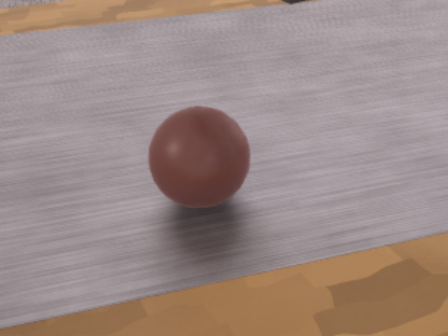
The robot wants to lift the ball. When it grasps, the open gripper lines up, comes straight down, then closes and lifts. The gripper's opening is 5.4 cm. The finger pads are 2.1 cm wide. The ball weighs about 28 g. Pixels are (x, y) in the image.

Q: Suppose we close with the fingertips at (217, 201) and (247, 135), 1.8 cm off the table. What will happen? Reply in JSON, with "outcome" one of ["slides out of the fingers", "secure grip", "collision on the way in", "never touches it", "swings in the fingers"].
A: {"outcome": "secure grip"}
